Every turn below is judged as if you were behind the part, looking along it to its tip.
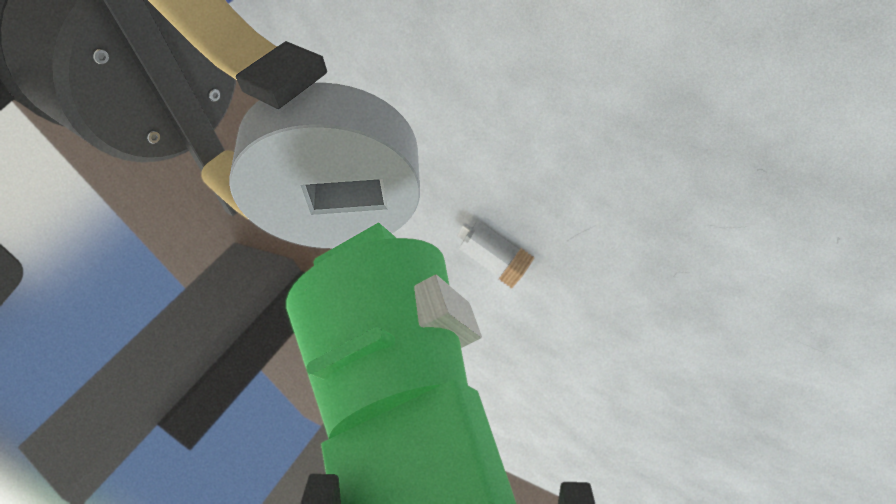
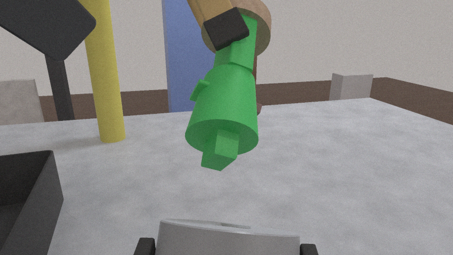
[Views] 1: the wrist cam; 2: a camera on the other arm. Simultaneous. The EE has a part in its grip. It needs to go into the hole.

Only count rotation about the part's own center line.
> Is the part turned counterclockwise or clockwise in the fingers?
counterclockwise
